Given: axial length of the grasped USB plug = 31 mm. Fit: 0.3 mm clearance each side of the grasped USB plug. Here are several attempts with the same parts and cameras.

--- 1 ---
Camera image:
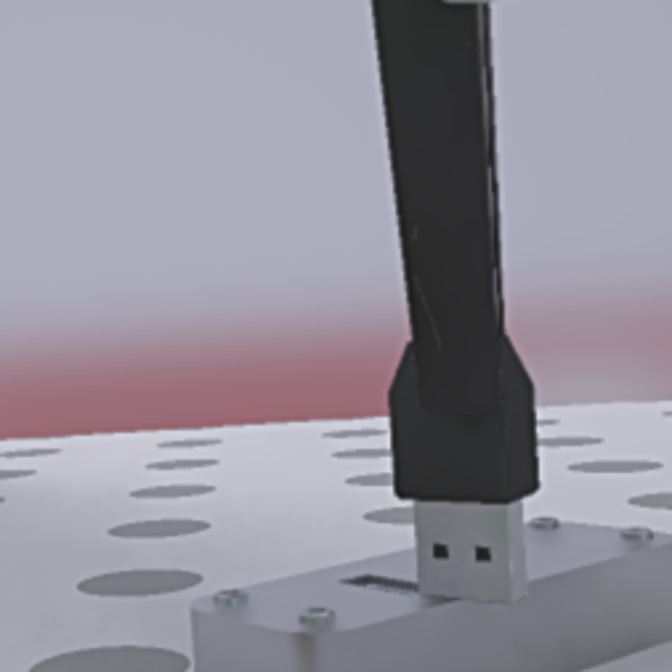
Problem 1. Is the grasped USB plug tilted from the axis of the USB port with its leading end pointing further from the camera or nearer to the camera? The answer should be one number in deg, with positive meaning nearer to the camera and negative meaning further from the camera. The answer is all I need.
0.0
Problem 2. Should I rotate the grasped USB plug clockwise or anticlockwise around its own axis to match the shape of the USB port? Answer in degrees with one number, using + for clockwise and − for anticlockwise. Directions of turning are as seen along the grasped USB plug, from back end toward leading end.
16.0
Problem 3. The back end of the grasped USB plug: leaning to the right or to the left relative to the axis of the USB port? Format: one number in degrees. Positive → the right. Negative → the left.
0.0
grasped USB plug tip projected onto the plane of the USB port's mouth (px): [472, 597]

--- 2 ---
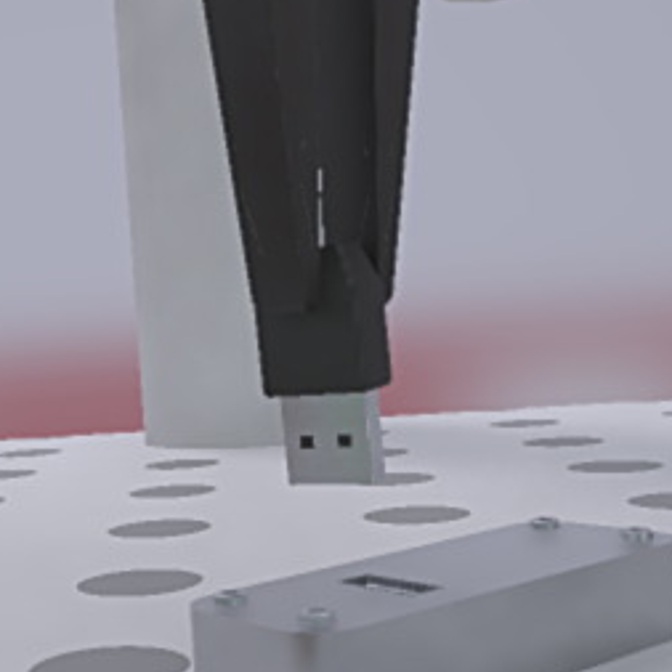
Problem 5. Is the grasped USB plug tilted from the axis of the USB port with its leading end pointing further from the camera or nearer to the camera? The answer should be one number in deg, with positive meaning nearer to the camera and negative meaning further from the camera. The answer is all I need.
-1.0
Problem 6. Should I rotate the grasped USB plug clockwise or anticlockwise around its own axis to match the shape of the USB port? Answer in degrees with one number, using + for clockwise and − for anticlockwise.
22.3
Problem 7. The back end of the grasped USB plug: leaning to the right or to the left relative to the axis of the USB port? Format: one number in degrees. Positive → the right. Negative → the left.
-2.1
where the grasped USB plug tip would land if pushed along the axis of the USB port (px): [343, 576]

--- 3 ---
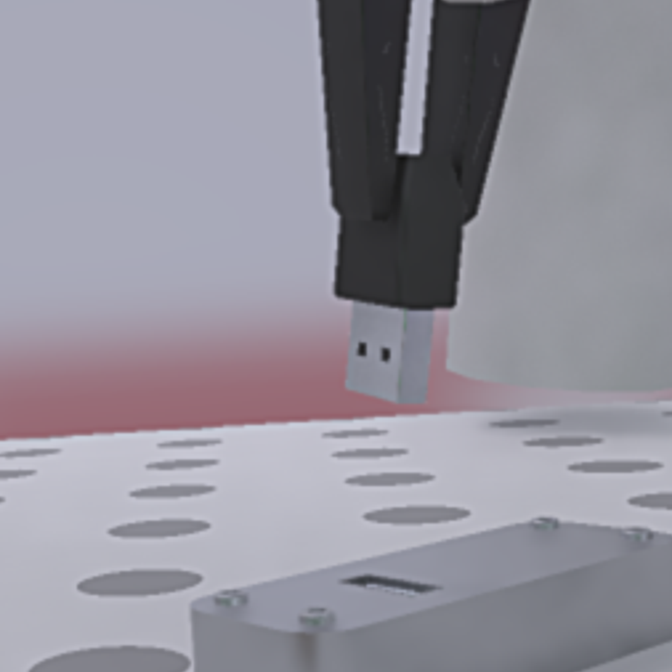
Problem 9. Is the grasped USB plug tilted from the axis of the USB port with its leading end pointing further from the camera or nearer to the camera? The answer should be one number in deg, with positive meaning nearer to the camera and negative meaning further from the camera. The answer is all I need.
-3.0
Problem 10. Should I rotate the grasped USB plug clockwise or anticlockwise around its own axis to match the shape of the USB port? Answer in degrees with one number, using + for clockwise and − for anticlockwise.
-11.8
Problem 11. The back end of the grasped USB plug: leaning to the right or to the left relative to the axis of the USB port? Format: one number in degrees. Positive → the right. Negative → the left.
8.4
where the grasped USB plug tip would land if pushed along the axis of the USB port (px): [395, 575]

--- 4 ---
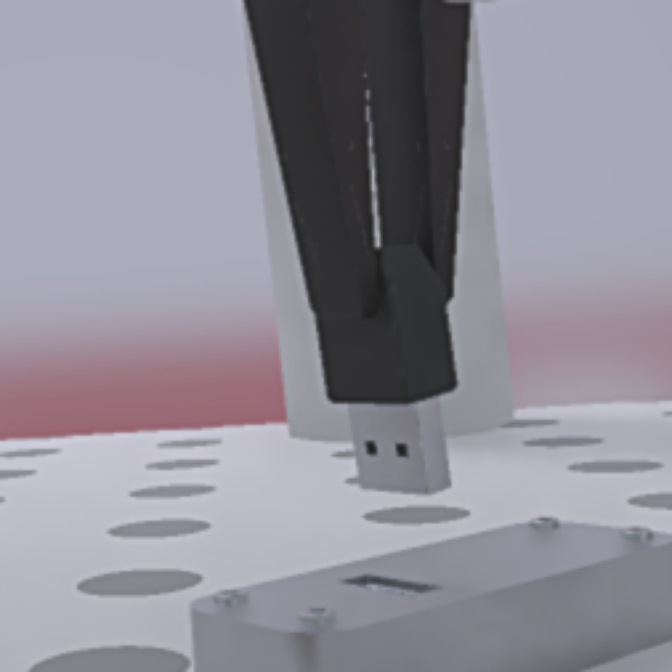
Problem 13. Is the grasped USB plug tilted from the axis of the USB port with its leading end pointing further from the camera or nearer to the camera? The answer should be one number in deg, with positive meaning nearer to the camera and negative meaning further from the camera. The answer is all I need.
-4.3
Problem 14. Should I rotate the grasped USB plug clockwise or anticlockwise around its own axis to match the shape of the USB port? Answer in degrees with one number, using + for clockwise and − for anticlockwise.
-0.6
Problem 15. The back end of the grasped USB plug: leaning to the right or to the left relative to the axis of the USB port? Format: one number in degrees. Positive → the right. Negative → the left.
-4.5
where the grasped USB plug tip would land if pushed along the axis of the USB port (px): [410, 579]

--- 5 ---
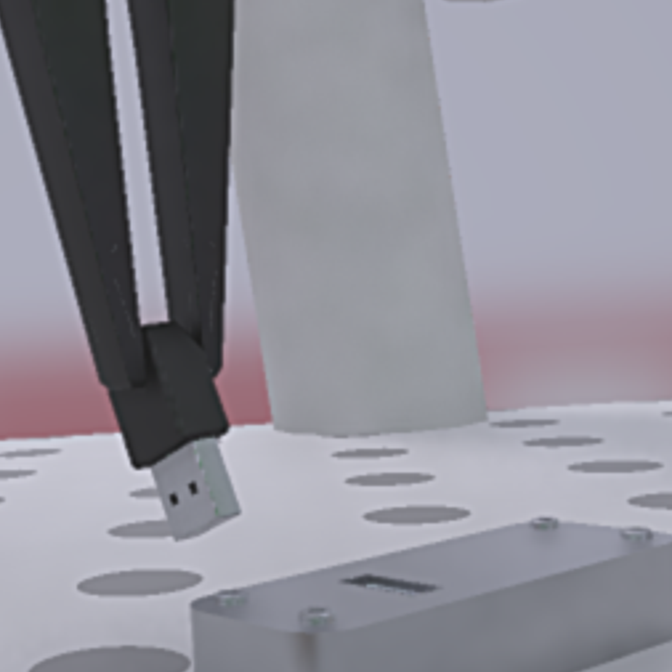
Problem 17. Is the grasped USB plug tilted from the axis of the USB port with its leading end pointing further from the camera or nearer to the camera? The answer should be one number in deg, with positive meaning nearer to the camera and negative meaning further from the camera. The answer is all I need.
16.3
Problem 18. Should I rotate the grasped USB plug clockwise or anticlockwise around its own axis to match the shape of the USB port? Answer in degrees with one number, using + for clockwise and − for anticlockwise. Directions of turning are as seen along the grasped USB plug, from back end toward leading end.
-0.1
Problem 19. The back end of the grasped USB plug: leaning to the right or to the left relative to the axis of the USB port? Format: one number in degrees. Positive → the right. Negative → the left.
-15.8
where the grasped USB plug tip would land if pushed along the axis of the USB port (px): [209, 556]

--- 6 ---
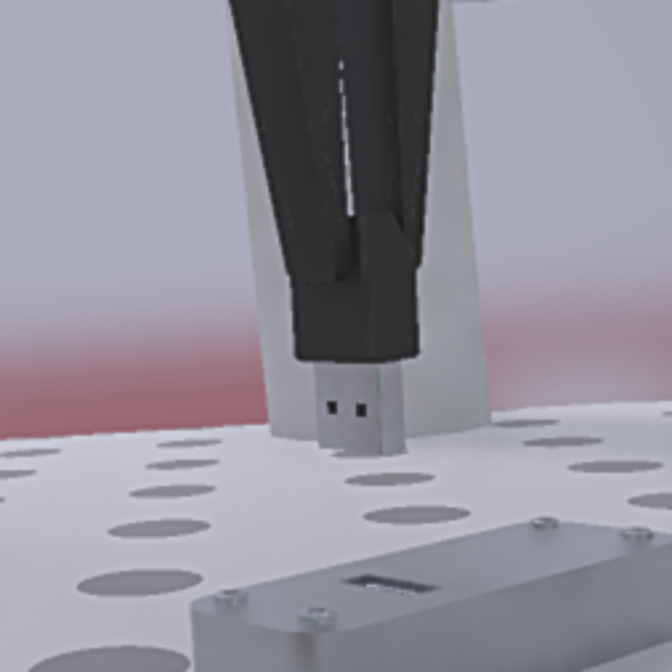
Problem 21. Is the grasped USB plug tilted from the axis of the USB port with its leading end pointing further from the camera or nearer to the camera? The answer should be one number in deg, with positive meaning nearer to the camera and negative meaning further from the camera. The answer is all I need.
-1.9
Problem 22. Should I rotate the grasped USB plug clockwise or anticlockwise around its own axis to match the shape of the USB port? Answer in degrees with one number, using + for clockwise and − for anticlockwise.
0.0
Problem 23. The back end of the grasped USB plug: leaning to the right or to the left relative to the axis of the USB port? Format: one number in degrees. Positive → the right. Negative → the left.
0.5
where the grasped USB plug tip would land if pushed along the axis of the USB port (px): [368, 570]

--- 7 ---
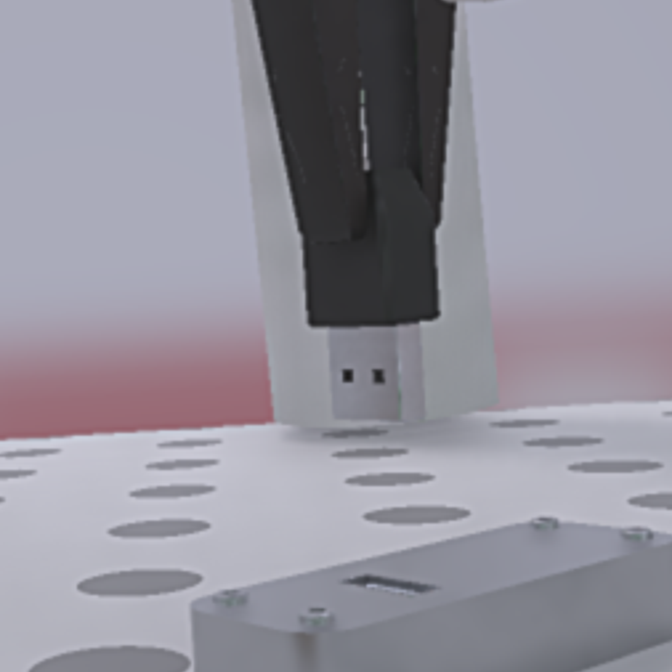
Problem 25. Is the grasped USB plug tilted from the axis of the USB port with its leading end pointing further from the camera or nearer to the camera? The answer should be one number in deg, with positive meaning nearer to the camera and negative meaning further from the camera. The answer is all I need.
0.0
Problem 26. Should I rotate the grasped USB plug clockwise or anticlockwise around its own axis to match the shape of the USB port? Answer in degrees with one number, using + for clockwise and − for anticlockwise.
0.0
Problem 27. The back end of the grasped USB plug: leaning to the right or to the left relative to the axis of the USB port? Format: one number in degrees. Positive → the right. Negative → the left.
0.0
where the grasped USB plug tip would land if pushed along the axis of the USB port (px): [388, 584]

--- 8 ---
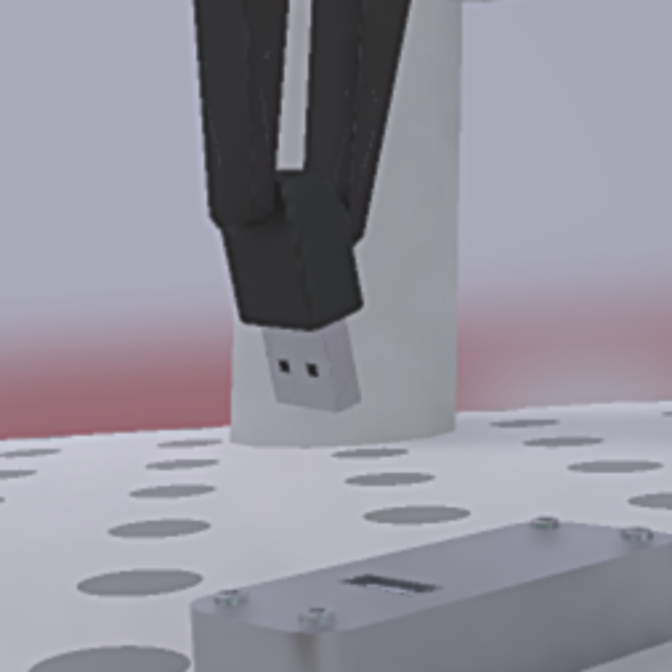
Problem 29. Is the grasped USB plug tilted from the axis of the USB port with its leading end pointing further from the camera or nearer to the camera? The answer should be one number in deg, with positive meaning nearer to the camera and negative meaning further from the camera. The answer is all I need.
-14.6
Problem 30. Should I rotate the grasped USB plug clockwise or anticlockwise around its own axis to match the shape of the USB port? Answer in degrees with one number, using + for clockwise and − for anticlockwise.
-0.6
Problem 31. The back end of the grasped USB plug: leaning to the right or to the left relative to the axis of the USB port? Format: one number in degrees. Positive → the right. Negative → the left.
-6.7
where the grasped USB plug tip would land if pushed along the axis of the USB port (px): [329, 573]
